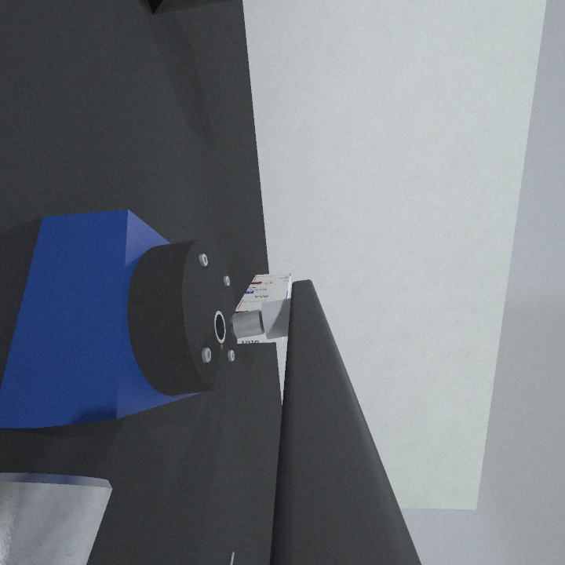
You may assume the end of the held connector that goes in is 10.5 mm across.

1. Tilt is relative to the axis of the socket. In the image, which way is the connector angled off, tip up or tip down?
Tip down
